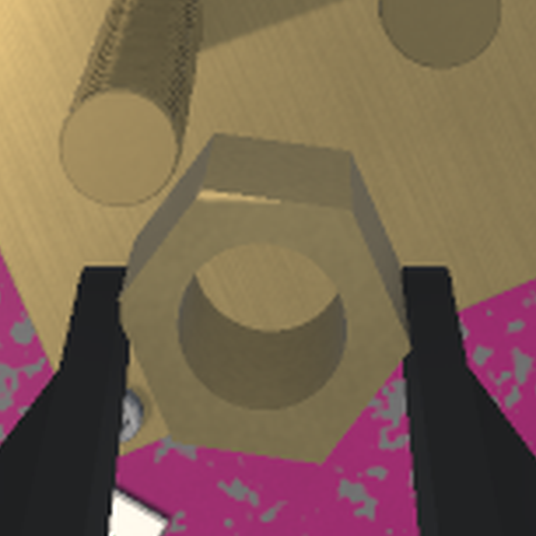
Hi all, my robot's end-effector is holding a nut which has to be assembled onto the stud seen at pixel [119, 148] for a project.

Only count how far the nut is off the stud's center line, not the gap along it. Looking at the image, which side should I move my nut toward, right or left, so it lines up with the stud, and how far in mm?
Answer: Left, 14.4 mm
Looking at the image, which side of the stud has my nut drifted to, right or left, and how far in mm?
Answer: Right, 14.4 mm
